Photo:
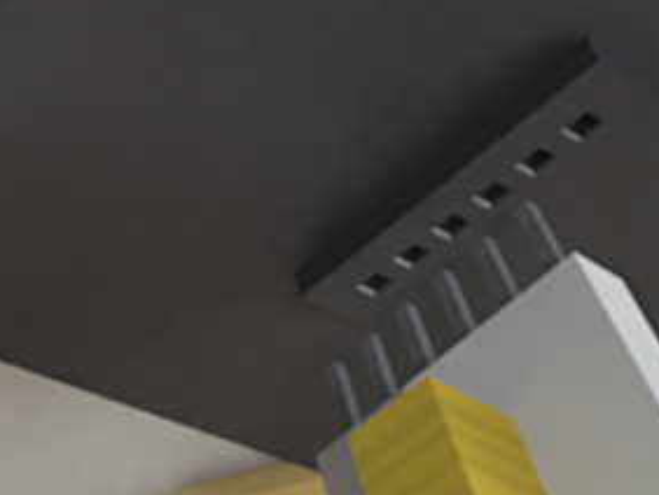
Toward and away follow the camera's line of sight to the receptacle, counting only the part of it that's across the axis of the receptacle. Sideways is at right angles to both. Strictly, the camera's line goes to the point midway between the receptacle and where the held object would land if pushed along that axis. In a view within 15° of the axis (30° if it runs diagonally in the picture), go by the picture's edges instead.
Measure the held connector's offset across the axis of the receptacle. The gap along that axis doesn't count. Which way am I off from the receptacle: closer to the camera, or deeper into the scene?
Deeper into the scene.
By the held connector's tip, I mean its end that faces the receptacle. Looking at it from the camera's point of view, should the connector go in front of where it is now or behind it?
front
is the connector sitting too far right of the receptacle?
no
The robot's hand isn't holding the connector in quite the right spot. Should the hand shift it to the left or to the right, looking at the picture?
It should shift it to the right.
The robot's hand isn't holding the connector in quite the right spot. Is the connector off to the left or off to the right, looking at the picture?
It's off to the left.
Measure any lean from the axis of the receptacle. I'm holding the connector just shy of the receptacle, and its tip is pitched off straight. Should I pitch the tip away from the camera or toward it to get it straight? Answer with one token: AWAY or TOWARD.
TOWARD
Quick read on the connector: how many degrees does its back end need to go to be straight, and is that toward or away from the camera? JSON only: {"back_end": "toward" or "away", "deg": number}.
{"back_end": "away", "deg": 7.7}
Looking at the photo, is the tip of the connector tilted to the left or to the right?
To the left.
